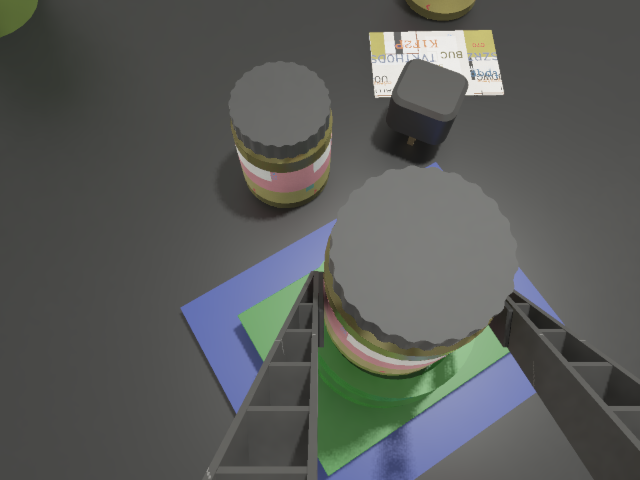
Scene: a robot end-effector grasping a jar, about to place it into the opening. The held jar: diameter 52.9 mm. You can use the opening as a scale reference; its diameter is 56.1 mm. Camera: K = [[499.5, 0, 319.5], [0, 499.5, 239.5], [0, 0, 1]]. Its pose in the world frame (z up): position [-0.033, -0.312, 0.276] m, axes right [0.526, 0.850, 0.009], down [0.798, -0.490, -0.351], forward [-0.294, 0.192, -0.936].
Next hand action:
Shift the jar 2.4 mm to the right. Then push it straight in.

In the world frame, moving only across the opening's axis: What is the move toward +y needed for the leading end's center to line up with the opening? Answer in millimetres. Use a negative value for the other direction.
2.5

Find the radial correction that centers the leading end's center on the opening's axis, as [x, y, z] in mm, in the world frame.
[0.5, 2.5, 0.0]

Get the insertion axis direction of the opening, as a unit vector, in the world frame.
[0.00, 0.00, -1.00]
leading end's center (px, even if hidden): (389, 307)
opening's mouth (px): (392, 309)
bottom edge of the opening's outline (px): (396, 379)
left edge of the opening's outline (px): (324, 308)
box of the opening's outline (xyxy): [324, 245, 460, 379]
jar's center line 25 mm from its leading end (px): (398, 291)
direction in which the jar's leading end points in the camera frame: [0.00, 0.35, 0.94]
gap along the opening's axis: 6.7 mm
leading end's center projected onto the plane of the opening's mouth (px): (386, 311)
